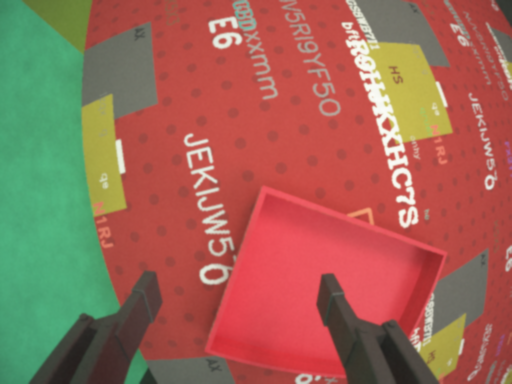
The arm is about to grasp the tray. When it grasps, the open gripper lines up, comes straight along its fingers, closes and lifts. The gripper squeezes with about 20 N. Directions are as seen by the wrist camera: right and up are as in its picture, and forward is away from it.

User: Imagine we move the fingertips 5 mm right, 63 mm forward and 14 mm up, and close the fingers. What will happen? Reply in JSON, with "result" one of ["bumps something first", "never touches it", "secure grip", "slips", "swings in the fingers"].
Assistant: {"result": "secure grip"}
